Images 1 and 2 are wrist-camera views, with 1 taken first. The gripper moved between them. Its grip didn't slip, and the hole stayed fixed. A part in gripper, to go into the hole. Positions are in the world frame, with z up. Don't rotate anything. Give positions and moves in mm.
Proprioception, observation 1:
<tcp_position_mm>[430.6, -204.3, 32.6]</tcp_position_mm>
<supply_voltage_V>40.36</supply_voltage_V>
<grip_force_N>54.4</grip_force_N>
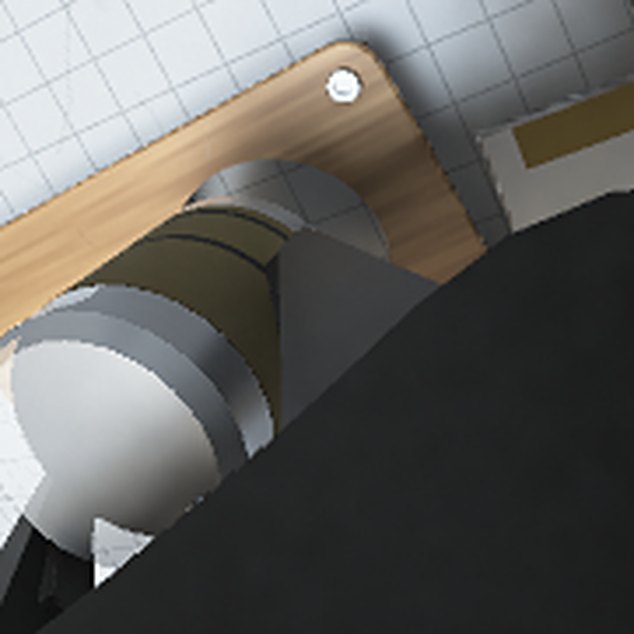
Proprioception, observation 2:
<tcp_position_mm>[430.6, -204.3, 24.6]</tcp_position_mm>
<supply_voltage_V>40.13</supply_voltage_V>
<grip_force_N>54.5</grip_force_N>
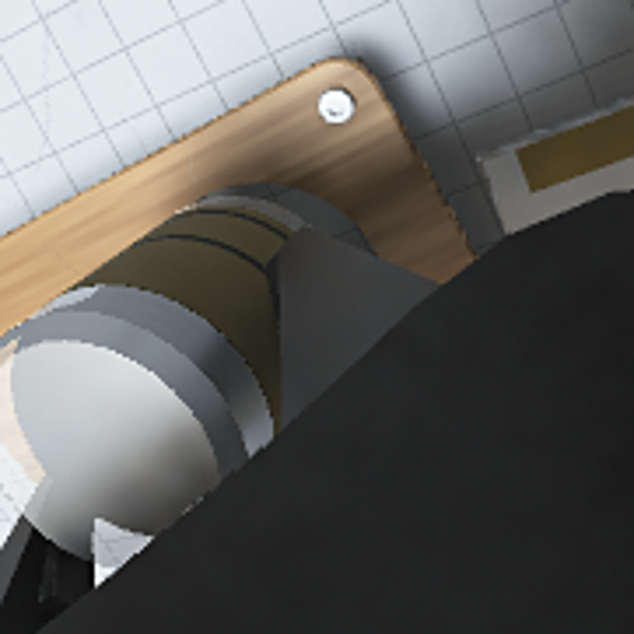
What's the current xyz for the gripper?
[430.6, -204.3, 24.6]

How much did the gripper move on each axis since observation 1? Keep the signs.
[0.0, 0.0, -8.0]

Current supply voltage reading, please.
40.13 V

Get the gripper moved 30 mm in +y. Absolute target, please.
[430.6, -174.3, 24.6]
